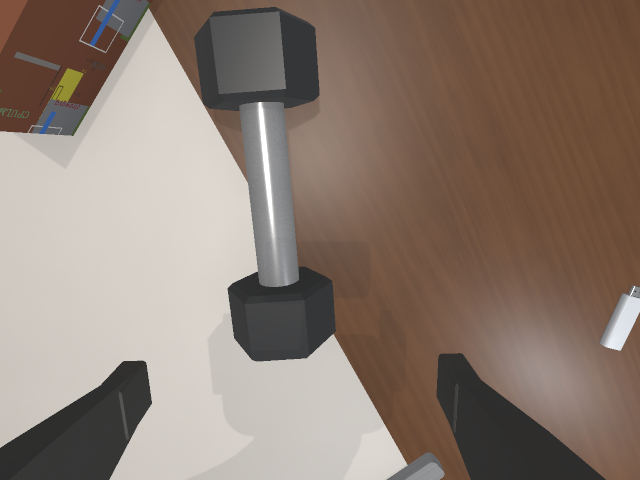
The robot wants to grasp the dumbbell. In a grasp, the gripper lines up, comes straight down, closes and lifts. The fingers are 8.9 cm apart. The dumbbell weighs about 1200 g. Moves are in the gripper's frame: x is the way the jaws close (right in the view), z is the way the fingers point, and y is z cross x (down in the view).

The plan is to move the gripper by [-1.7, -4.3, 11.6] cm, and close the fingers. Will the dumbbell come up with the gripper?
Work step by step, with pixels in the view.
Open fingertips: [197, 199] and [350, 196]
Their height above the table: 2.5 cm
Way in: clear.
The fingers overlap it by 1.5 cm from their tips.
Width at the pads: 2.4 cm
Once gripped, the pads press on it head-on.
Weight: about 1200 g
Center of mass: [270, 196], 0.1 cm horizontally from the middle of where it's gripped
The pads can hold that.
Answer: Yes.
